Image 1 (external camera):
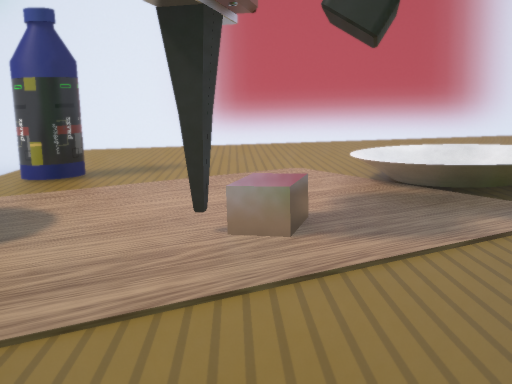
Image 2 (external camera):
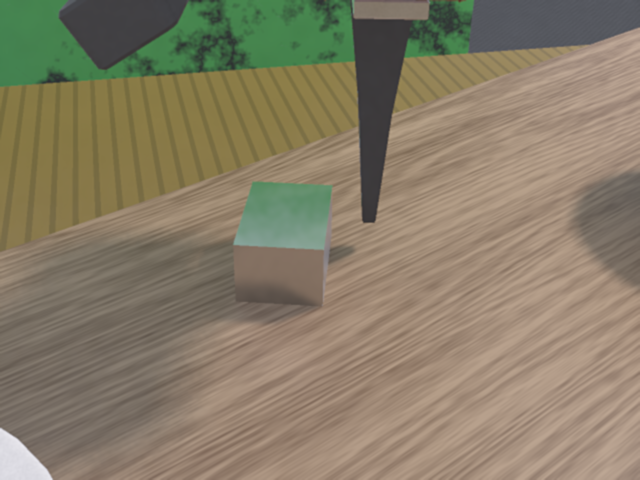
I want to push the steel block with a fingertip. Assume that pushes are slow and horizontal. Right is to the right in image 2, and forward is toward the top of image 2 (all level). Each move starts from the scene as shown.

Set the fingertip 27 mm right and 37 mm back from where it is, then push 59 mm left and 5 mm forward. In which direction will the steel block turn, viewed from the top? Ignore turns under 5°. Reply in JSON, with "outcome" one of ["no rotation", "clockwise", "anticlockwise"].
{"outcome": "clockwise"}

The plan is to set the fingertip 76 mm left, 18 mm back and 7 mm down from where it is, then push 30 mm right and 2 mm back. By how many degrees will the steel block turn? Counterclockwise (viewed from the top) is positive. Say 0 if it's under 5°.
0

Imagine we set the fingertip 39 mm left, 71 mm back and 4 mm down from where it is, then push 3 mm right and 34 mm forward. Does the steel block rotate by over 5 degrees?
No

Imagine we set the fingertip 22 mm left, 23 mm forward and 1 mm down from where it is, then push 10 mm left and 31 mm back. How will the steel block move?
It slides along with almost no turn.

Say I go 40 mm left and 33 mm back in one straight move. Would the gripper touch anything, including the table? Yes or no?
Yes

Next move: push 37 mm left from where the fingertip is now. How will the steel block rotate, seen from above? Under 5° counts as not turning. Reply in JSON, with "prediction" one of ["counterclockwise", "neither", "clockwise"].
{"prediction": "counterclockwise"}

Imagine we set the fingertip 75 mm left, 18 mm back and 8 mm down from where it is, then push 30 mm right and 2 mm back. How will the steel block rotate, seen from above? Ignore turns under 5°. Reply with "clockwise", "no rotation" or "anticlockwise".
no rotation

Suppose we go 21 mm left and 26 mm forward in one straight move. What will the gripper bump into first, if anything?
Nothing

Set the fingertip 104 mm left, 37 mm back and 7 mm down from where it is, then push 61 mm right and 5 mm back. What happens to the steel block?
It slides, and turns counterclockwise by about 25° (seen from above).

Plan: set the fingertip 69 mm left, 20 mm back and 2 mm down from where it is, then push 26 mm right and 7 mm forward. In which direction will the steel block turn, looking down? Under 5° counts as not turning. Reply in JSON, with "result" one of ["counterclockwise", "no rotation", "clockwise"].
{"result": "clockwise"}
